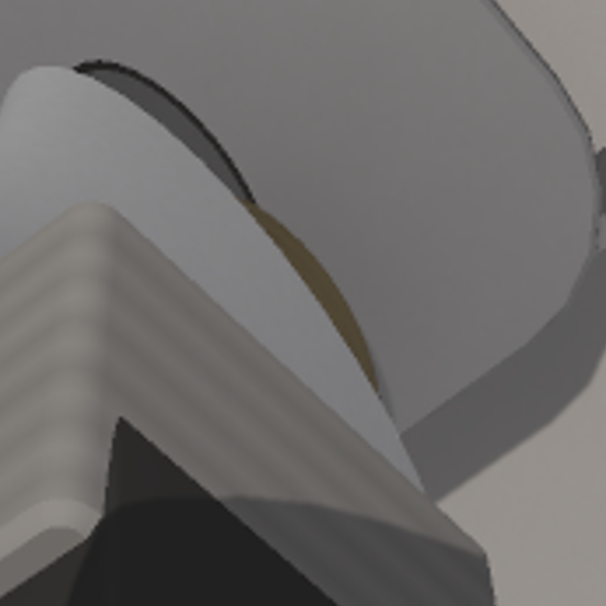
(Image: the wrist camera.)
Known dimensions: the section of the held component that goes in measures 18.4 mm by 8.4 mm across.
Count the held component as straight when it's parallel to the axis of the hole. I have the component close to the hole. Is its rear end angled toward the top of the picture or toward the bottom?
Top
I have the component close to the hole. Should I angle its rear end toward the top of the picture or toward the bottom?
Bottom
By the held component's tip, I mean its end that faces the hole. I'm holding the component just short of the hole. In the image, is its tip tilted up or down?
Down
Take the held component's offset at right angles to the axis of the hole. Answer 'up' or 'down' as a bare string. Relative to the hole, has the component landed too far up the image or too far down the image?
down
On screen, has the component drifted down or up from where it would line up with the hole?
Down
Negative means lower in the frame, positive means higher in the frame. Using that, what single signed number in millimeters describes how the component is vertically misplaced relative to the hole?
-6.7 mm
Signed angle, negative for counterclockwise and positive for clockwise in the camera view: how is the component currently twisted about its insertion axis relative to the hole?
2°
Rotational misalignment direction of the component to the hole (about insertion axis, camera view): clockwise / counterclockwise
clockwise
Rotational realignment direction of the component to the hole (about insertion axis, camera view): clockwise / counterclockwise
counterclockwise
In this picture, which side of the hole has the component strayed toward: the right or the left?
It has strayed toward the right.
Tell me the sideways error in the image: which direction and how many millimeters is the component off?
Right, 9.6 mm
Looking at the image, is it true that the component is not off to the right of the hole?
No
